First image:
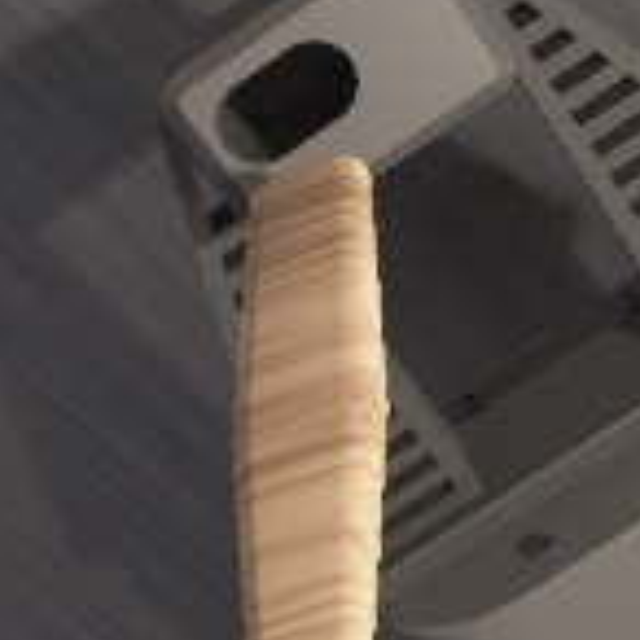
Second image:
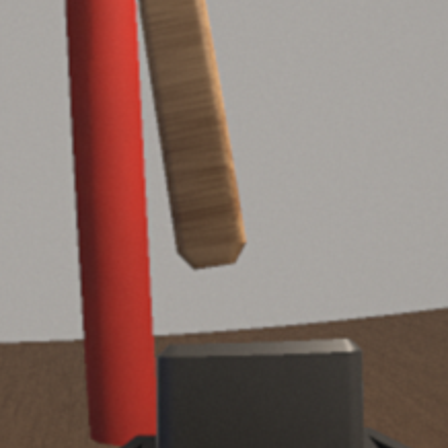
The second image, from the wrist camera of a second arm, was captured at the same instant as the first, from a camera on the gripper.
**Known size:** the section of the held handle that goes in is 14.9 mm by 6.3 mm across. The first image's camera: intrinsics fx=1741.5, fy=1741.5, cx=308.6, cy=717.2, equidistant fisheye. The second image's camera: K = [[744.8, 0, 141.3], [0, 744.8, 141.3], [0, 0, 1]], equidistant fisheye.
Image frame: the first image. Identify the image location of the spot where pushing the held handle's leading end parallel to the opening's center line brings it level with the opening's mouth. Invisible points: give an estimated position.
[304, 153]
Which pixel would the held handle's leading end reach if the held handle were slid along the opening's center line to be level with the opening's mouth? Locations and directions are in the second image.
[215, 344]
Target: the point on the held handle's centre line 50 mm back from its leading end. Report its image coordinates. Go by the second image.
[177, 37]
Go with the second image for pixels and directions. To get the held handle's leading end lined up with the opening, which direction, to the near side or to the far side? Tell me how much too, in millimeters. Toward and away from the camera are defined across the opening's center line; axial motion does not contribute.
far side, 7 mm
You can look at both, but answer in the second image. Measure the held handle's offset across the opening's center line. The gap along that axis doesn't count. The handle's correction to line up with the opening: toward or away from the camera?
Away
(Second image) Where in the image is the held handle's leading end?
[214, 267]
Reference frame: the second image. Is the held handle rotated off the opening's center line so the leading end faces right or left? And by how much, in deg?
right, 8°
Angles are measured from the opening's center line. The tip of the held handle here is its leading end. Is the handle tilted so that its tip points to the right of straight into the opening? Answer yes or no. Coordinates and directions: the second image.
yes
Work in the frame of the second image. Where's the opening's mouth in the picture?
[223, 344]
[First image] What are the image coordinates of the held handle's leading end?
[309, 179]
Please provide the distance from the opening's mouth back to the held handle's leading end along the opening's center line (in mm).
16 mm
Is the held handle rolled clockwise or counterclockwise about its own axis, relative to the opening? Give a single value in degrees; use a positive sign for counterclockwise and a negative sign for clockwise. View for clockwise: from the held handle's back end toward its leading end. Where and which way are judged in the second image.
-12
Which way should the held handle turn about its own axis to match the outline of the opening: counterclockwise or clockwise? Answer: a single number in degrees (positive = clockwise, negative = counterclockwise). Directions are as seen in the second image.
-12
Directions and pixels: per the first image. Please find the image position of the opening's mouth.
[286, 102]
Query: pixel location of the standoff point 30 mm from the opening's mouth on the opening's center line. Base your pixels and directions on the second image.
[221, 207]
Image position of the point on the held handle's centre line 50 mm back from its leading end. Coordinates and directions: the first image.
[309, 382]
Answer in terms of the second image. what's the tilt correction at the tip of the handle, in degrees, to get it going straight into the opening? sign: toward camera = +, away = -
+8°
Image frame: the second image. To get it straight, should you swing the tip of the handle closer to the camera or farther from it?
closer
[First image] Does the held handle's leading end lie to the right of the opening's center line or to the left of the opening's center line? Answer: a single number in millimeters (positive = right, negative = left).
2
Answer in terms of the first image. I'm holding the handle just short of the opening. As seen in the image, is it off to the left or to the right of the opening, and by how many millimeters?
To the right, 2 mm
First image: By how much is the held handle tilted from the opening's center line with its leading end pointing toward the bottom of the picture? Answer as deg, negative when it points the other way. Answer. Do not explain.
-11
